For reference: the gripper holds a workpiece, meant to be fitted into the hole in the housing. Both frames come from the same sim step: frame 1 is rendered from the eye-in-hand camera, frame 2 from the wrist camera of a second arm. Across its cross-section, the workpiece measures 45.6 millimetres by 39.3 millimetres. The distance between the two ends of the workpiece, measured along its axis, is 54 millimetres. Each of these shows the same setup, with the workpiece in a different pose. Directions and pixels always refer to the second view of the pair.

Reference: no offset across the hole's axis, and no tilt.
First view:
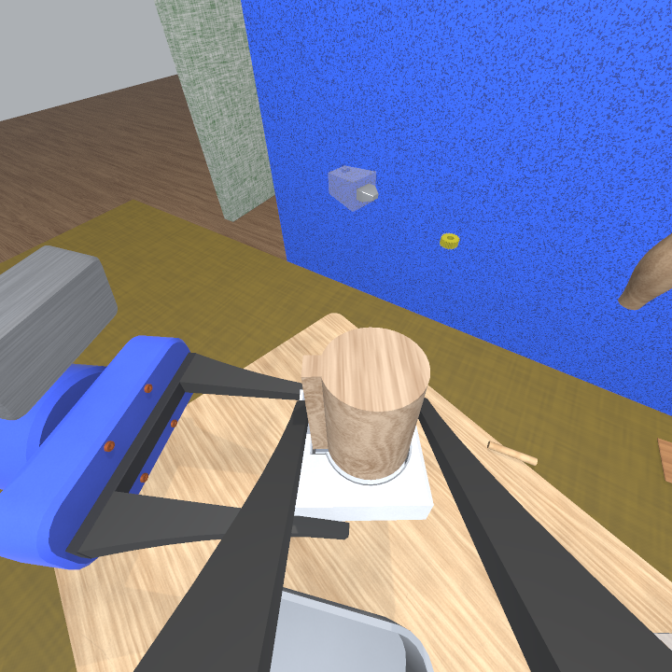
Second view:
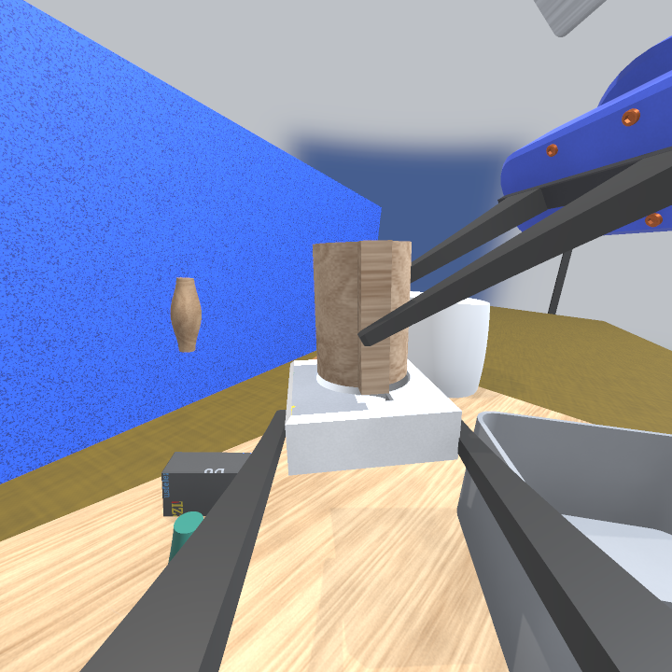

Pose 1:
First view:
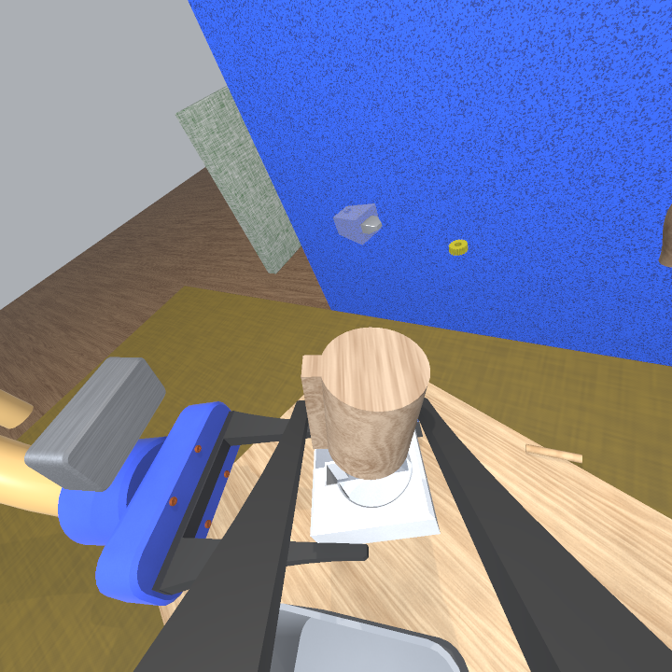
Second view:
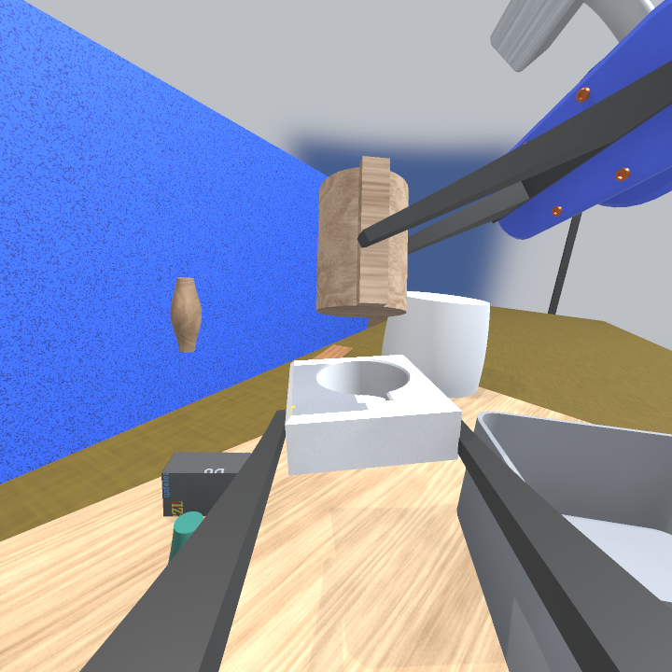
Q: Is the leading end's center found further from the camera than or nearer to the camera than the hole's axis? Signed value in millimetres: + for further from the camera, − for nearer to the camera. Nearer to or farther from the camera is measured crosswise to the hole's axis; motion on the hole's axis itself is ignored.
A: 4

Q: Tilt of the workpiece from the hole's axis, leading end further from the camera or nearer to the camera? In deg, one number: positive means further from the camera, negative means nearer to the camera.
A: -18

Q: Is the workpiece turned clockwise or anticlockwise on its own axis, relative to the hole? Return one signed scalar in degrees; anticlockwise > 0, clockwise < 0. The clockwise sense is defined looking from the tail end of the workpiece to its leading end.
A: -1
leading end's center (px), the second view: (360, 312)
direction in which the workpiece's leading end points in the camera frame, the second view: [-0.02, 1.00, -0.05]
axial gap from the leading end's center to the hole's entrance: 27 mm

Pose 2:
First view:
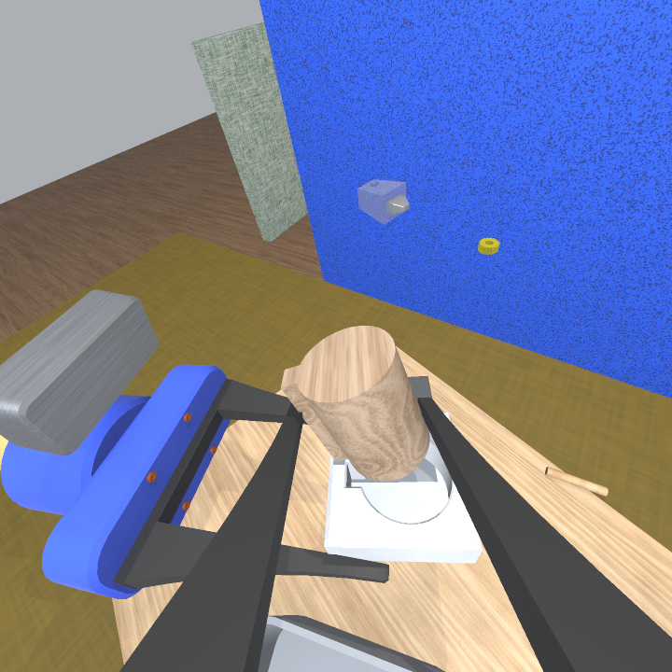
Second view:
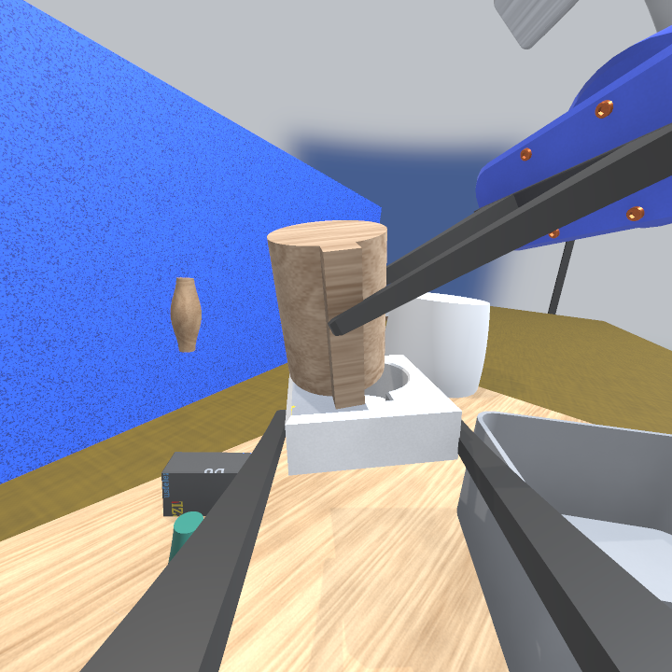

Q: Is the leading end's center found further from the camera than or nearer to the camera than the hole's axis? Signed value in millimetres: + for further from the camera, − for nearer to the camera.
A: -9

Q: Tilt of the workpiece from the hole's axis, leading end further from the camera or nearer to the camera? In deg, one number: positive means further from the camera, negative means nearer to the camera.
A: 15

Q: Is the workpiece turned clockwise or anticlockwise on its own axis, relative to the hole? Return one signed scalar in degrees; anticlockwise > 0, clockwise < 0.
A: 3
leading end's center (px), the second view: (336, 364)
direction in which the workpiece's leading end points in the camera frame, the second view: [0.06, 0.87, 0.49]
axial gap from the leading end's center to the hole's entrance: 8 mm

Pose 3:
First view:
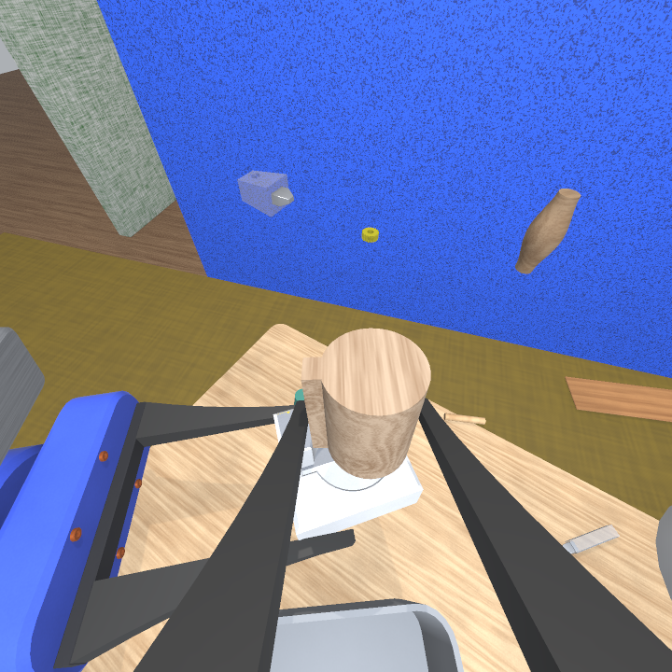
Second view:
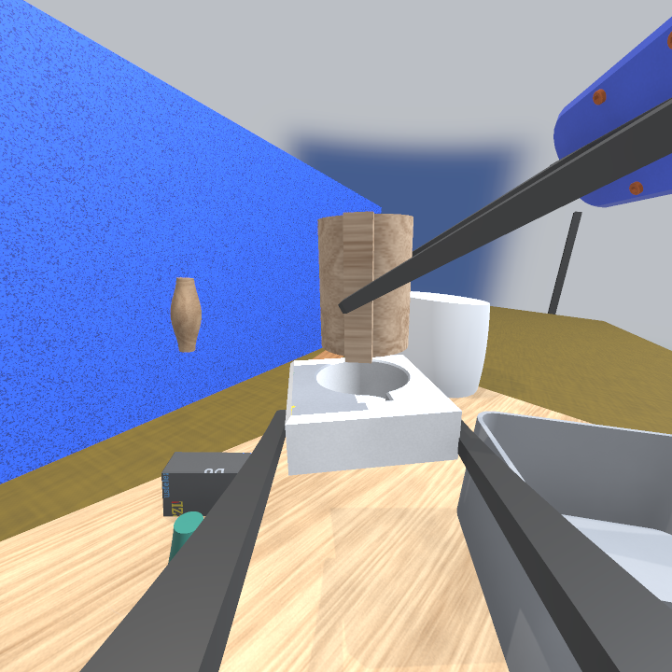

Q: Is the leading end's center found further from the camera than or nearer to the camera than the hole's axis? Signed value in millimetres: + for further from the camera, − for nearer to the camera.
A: 7

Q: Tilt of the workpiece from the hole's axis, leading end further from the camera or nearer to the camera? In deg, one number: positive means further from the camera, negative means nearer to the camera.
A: 0

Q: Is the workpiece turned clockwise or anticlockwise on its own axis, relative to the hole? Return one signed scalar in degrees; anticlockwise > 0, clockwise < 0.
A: -17
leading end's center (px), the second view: (364, 343)
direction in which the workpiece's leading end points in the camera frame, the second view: [0.02, 0.97, 0.26]
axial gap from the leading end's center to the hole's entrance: 12 mm

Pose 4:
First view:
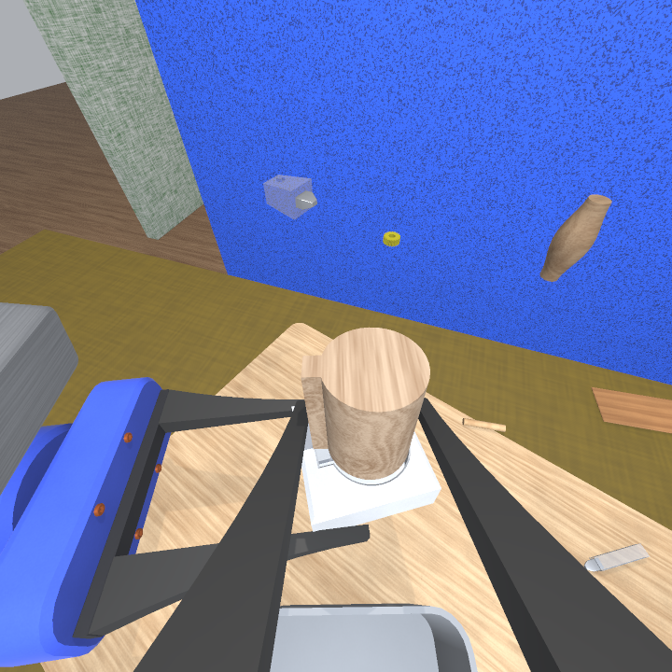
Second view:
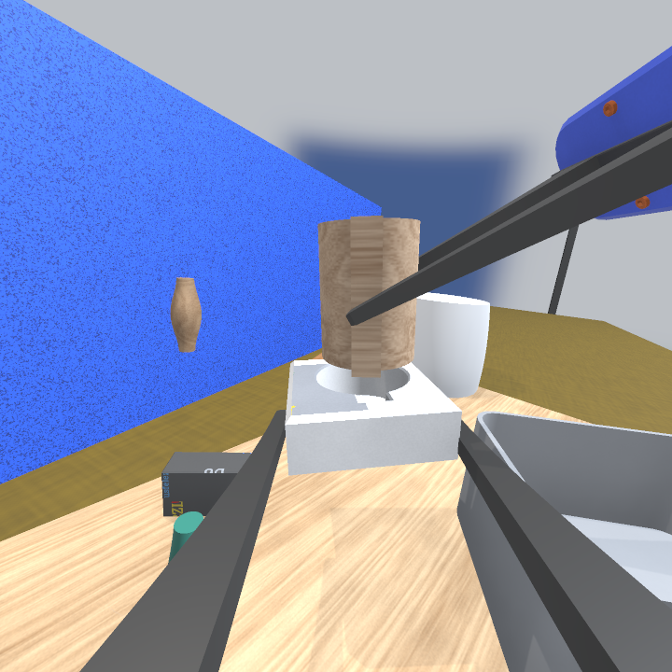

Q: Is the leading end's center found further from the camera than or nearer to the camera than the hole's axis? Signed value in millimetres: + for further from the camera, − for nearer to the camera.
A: -1

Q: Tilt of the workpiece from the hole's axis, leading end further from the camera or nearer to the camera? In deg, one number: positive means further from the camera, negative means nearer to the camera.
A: 0

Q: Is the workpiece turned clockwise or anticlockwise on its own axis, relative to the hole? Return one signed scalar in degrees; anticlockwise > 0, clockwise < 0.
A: -13
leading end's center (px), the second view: (367, 354)
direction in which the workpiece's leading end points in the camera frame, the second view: [0.02, 0.97, 0.25]
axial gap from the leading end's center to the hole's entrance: 10 mm
